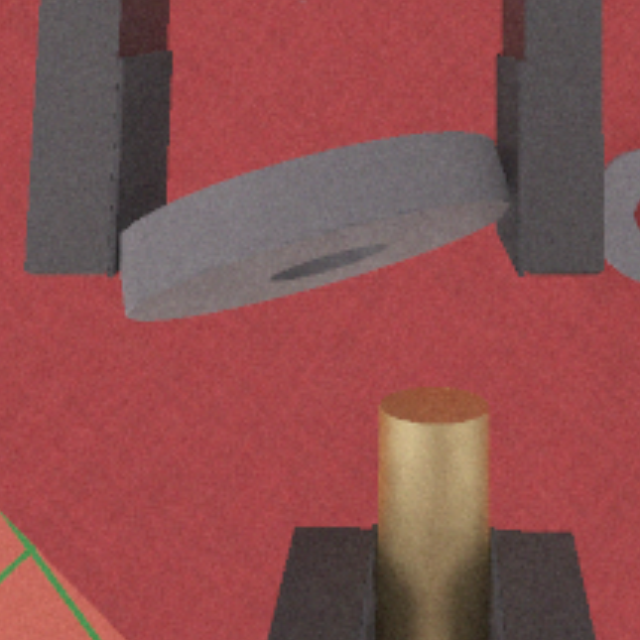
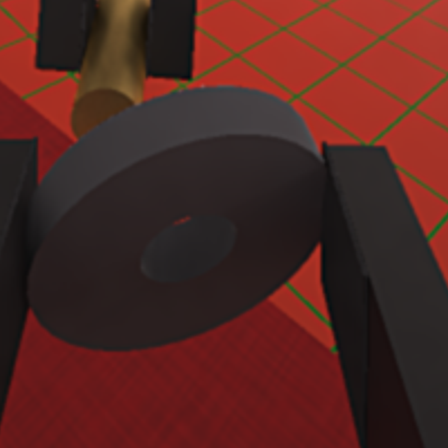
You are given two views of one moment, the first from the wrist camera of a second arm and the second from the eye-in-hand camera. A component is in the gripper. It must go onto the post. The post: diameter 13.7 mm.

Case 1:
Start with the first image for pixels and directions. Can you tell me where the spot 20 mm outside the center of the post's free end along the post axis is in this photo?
x=436, y=238
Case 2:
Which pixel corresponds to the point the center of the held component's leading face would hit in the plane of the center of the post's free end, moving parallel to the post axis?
x=324, y=405
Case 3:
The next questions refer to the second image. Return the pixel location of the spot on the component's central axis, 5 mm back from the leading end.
x=183, y=226
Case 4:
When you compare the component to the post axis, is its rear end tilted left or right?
Right
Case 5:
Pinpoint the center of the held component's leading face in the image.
x=175, y=194
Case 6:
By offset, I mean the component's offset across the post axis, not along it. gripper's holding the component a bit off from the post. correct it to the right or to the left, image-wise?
to the left
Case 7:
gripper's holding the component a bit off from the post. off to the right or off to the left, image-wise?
to the right
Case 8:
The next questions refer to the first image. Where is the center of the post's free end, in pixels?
x=434, y=404
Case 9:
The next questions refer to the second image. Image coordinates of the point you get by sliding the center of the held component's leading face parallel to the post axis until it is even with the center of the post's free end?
x=176, y=121
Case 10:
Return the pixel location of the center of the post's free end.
x=105, y=121
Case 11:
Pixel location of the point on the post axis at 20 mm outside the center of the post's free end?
x=90, y=210
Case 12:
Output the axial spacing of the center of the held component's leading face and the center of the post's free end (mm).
16.9 mm
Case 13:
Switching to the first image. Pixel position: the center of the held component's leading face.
x=328, y=263
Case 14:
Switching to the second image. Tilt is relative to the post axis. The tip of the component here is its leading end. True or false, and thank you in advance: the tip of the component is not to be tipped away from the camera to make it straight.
False
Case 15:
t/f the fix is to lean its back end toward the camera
true
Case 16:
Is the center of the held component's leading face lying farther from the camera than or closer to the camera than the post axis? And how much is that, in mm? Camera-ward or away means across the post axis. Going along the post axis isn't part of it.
Closer, 1.5 mm
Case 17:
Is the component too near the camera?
Yes
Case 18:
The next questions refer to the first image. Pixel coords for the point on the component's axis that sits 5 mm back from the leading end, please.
x=320, y=224
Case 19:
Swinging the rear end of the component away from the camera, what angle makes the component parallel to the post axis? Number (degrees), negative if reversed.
-16
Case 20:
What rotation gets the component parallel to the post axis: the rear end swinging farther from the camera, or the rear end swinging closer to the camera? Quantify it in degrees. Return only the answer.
Closer, 16 degrees
